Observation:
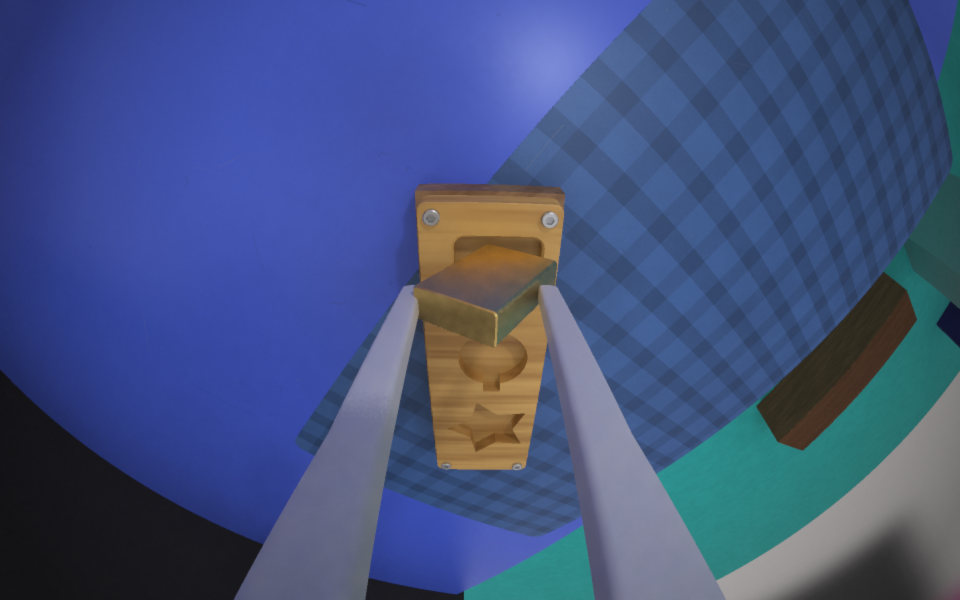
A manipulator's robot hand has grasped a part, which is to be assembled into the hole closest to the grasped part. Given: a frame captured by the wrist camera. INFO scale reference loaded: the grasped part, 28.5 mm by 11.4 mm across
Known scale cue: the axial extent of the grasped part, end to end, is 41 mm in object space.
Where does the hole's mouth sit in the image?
(497, 258)

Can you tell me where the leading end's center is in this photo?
(519, 266)

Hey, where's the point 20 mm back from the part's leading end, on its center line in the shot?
(490, 287)

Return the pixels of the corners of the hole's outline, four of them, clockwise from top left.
(453, 237), (543, 239), (539, 278), (454, 276)

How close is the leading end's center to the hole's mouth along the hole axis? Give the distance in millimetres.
9.5 mm

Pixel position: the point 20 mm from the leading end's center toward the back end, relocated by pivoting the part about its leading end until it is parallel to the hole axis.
(525, 295)

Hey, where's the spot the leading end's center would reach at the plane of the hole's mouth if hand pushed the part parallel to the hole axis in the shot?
(517, 254)

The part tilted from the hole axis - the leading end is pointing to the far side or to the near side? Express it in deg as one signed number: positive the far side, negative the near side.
9.1

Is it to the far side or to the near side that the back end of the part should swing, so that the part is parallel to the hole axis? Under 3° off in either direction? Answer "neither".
far side

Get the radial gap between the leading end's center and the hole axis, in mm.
7.6 mm
